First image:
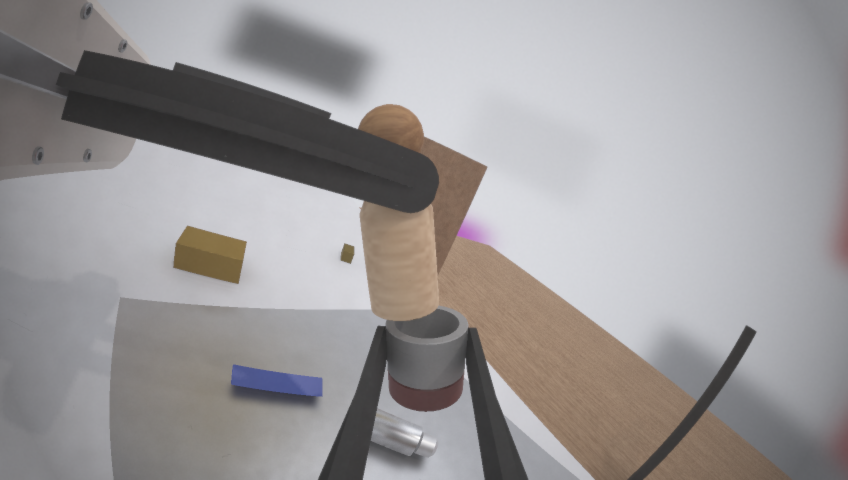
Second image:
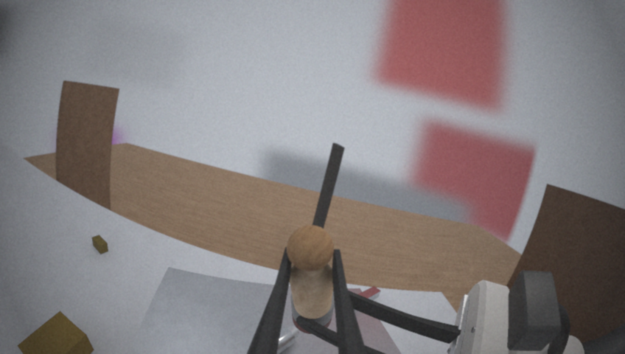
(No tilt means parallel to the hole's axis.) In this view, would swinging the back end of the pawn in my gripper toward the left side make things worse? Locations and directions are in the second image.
Yes

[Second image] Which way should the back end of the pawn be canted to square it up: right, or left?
It should be canted right.

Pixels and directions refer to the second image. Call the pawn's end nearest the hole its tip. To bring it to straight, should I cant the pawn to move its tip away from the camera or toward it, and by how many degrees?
Tip toward the camera, 4°

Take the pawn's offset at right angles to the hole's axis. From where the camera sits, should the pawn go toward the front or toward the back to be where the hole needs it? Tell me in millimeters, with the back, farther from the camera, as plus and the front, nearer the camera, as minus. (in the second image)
+10 mm
